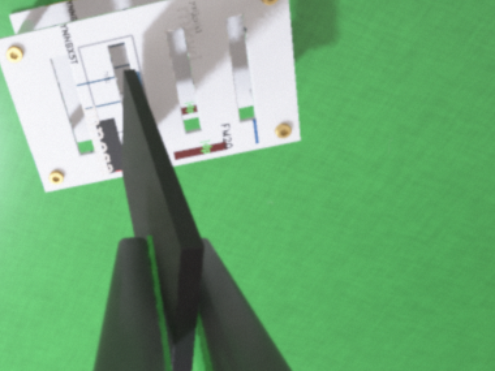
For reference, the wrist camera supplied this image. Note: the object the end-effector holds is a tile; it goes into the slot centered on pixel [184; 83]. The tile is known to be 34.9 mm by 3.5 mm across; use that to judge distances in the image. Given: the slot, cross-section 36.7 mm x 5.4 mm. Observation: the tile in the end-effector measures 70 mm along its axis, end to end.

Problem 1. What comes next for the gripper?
Swing the tile's back end 4° left, pivoting on its tip. Roll it 14° counterclockwise, as seen from its back end. Move the tile 20 mm right and 3 mm towards the camera. Then guide it straight in.
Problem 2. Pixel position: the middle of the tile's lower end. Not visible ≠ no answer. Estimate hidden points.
(127, 122)
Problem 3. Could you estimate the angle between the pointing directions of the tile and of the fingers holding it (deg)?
4°
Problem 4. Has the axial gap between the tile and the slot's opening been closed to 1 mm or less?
no
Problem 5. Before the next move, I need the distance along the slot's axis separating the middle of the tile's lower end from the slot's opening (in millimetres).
9 mm
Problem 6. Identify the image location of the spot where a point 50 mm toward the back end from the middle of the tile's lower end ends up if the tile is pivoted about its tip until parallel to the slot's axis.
(143, 248)
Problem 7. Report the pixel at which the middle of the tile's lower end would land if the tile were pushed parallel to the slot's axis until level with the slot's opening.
(126, 107)
